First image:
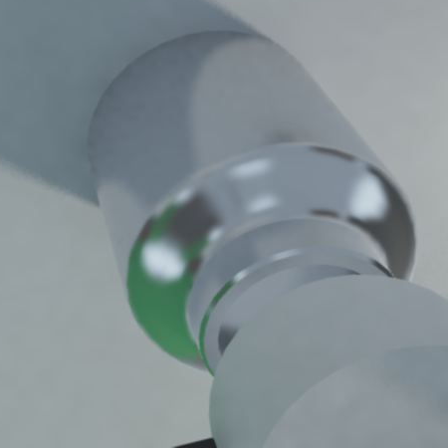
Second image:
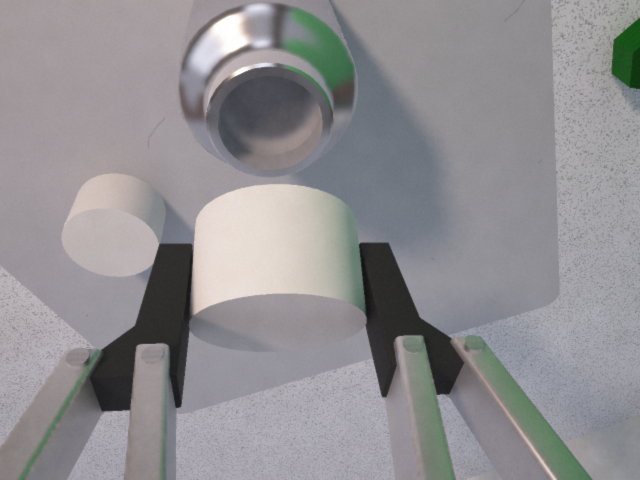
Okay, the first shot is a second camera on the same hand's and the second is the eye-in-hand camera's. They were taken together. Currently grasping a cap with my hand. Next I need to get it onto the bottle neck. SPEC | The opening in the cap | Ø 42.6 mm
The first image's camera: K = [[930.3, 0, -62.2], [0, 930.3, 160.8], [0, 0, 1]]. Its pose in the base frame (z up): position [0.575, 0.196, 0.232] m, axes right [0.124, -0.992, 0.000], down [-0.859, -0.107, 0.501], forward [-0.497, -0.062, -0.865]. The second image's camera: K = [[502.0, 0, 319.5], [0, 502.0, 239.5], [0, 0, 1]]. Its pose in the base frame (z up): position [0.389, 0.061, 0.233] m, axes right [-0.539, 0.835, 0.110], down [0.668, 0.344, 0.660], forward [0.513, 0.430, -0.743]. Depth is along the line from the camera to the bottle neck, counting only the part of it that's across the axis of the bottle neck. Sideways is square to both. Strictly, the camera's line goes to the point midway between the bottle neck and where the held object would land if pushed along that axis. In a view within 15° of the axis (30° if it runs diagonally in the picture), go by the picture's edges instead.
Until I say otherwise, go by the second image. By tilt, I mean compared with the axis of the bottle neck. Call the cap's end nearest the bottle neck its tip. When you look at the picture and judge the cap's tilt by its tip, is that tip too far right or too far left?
The tip is too far right.
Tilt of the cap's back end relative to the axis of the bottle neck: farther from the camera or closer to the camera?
Farther
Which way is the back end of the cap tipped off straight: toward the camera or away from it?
The back end is tipped away from the camera.
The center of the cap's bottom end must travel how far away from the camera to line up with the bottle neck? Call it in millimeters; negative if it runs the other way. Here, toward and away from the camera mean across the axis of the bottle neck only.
-14.7
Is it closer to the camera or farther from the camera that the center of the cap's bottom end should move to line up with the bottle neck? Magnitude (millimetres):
14.7 mm closer
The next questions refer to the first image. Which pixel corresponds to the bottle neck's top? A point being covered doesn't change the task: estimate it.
(302, 331)
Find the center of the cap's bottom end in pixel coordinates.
(354, 409)
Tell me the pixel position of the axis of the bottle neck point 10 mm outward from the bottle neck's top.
(319, 365)
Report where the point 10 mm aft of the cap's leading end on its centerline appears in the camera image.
(375, 438)
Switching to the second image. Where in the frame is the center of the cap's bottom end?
(277, 228)
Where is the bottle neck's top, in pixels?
(270, 126)
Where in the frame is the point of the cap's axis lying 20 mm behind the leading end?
(278, 291)
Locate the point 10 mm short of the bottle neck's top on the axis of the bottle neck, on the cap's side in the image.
(272, 141)
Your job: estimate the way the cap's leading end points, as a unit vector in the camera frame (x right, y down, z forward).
[-0.06, -0.88, 0.47]
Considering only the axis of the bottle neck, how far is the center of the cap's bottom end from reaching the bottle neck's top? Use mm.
35.5 mm
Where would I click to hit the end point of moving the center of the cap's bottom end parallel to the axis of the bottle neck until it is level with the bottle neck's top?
(272, 163)
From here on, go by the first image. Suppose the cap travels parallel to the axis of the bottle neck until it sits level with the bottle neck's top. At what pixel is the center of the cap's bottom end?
(285, 279)
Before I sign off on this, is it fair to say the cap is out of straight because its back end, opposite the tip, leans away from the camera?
No
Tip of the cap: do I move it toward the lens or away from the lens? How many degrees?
Toward the lens, 20°
